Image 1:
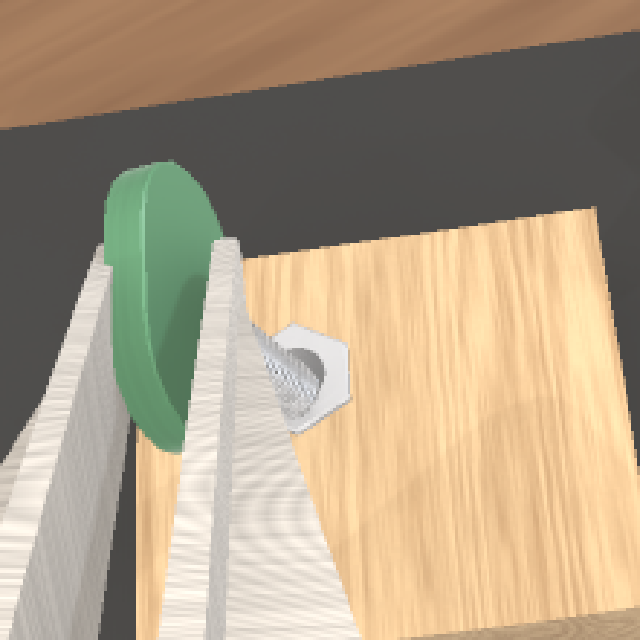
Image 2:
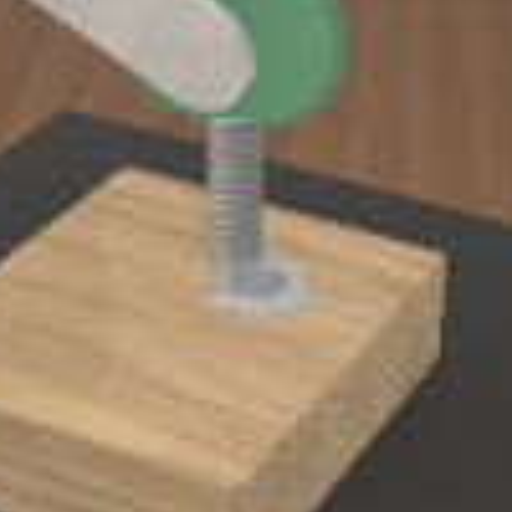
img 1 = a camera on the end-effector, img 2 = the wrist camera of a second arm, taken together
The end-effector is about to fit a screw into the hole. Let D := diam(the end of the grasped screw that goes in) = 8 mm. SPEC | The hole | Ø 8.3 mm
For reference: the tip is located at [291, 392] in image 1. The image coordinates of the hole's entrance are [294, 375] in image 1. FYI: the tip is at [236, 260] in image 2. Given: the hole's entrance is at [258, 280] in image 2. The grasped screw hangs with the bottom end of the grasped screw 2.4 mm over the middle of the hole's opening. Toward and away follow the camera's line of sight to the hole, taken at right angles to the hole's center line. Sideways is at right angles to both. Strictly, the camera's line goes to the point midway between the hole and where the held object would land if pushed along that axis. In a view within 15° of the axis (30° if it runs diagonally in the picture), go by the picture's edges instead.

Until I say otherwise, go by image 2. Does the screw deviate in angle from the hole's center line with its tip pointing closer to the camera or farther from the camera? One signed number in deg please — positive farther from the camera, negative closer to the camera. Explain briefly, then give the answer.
If it were straight, the screw would be seen about 59° from end-on
It's seen about 72° from end-on
Its back end leans 72 - 59 = 13° farther from the camera, so its tip points closer to the camera
Answer: -13
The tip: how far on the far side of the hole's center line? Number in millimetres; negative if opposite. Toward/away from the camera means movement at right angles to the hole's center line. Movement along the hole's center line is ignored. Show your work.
Image 2: tip at [236, 260], hole at [258, 280]
Image 1: tip at [291, 392], hole at [294, 375]
Let g be the gap along the axis, d the offset away from image 2's camera, and s the offset to the right in image 2
s ≈ -3.2 mm
In image 2 it looks 3.0 mm out along the axis: 0.85 g + 0.53 d = 3.0
In image 1 it looks -1.3 mm across the axis (right is positive): -0.99 d - 0.14 s = -1.3
Solving: g = 2.4 mm, d = 1.8 mm
Answer: 1.8
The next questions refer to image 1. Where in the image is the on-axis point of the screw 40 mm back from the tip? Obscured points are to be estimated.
[142, 280]
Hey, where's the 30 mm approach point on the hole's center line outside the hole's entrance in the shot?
[236, 259]
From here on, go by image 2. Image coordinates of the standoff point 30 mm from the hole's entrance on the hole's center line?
[259, 92]
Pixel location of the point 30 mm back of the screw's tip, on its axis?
[234, 55]
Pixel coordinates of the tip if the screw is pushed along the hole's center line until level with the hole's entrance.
[236, 274]
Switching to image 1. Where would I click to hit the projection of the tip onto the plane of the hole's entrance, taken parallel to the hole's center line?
[295, 400]
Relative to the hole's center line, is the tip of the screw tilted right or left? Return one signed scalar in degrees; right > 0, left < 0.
13
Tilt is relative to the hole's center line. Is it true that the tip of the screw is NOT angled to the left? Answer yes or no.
yes
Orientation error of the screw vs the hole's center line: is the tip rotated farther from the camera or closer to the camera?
Farther
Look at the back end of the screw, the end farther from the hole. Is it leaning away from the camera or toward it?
Toward it
